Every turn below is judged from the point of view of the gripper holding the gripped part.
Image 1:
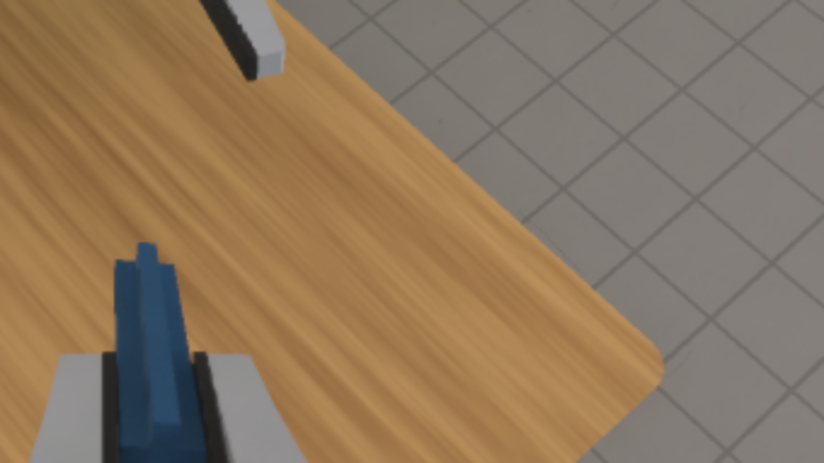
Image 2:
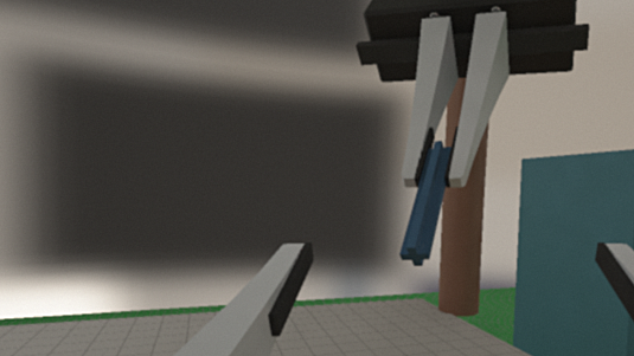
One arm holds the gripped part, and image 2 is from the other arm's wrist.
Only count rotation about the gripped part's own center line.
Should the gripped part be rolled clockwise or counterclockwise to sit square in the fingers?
Counterclockwise

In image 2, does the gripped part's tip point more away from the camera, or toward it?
Toward
